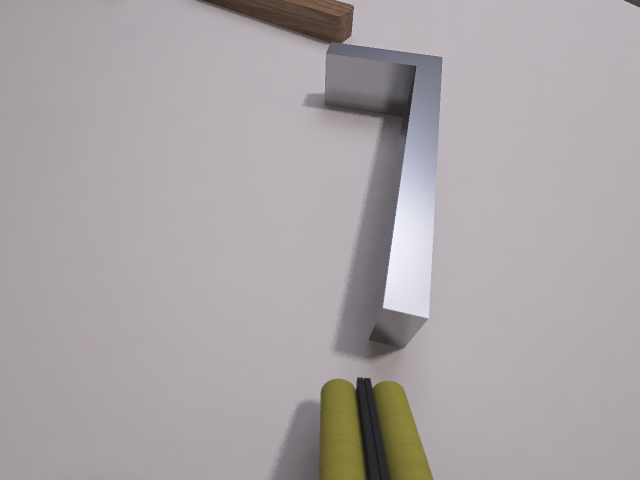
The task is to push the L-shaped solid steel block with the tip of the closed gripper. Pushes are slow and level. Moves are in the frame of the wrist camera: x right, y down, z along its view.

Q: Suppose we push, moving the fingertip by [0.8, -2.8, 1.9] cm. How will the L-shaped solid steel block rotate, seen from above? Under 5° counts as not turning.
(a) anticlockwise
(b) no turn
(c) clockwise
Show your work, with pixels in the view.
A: The push goes from [362, 392] to [376, 297].
In the view, it goes mostly up.
The center of mass is at [399, 145].
The push's line passes through the center of mass.
Pushing up, through the center of mass, slides it with almost no turn.
Answer: b

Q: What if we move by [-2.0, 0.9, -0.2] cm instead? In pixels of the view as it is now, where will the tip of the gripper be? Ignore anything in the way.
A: [300, 424]

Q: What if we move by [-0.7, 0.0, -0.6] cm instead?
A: [341, 401]

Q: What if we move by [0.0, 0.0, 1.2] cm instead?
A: [358, 377]
